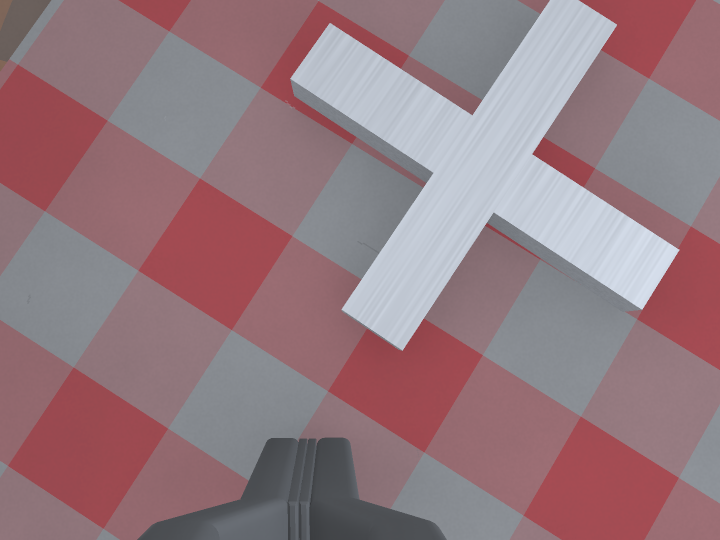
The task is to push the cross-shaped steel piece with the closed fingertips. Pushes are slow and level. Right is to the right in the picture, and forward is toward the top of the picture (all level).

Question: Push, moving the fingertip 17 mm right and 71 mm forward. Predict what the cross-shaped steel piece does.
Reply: It slides, and turns clockwise by about 25° (seen from above).
